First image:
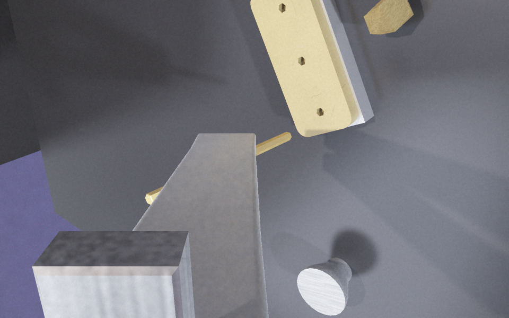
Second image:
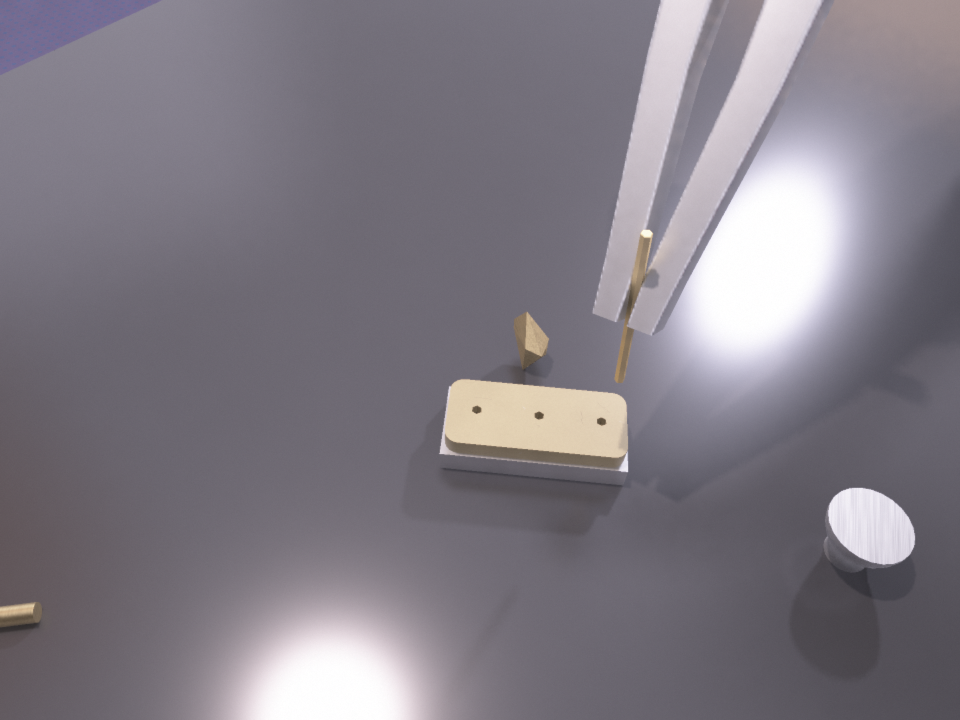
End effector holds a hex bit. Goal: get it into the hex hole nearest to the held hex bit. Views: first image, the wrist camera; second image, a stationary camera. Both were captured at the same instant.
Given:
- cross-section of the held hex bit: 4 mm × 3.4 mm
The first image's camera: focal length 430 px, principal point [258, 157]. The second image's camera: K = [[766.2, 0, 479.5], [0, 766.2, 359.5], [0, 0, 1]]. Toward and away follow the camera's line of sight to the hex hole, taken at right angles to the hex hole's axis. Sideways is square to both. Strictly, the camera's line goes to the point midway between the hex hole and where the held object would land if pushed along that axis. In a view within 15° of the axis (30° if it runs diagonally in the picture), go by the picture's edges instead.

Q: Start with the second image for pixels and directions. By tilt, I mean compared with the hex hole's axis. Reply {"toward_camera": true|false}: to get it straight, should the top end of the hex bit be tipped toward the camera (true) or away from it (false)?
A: {"toward_camera": false}
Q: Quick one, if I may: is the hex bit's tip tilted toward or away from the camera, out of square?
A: Away
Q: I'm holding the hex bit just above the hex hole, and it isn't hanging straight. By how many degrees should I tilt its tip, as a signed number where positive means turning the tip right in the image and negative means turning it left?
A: -4°
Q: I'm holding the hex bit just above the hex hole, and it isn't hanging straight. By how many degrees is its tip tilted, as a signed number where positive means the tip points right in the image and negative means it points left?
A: 4°
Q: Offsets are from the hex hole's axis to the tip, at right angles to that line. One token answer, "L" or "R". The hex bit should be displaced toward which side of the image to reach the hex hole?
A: L
